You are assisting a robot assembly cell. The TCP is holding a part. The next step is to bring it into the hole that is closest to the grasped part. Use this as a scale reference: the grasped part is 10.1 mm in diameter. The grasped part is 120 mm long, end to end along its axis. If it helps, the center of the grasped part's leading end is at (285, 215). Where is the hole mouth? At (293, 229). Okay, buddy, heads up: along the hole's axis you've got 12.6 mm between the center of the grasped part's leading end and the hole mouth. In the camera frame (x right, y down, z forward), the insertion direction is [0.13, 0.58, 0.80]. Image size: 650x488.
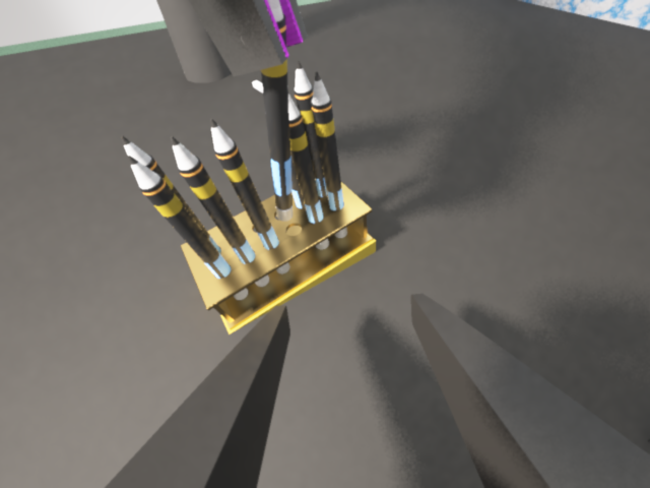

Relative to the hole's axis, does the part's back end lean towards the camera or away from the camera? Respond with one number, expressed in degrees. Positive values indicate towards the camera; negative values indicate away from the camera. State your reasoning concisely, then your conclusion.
If it were straight, the part would be seen about 44° from end-on
It's seen about 37° from end-on
Its back end leans 44 - 37 = 7° towards the camera, so its leading end points away from the camera
Final answer: 7
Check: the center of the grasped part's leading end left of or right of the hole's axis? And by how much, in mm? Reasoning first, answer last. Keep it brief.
Leading end at (285, 215), hole at (293, 229)
Gap along the axis ≈ 12.6 mm
Pushed straight in, it lands at (289, 228)
Its miss has a component of 3.5 px left
Scale that way ≈ 1.51 px/mm
Offset = 3.5 / 1.51 = 2.3 mm
Final answer: left, 2.3 mm
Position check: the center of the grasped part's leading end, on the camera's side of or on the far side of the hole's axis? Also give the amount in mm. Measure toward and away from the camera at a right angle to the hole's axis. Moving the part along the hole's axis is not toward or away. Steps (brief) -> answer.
Leading end at (285, 215), hole at (293, 229)
Gap along the axis ≈ 12.6 mm
Pushed straight in, it lands at (289, 228)
Its miss has a component of 2.3 px away from the camera
Scale that way ≈ 1.13 px/mm
Offset = 2.3 / 1.13 = 2.0 mm
Final answer: far side, 2.0 mm
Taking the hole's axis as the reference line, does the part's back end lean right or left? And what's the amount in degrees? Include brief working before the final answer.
Leading end at (285, 215)
50 mm back along its center line: (280, 153)
If it were straight, that would be at (260, 149)
The difference has a component of 17.2 px right
At about 2.04 px/mm, that's 17.2 / 2.04 = 8.4 mm
Its back end leans asin(8.4 / 50) = 10° that way, so its leading end points left
Final answer: right, 10°
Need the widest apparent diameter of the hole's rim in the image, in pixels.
17 px
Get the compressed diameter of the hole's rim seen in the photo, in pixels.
12 px
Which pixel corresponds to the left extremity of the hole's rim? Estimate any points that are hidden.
(285, 232)
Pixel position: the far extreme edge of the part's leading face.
(283, 211)
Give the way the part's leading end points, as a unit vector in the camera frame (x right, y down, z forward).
[-0.07, 0.53, 0.85]
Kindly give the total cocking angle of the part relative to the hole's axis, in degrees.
12°
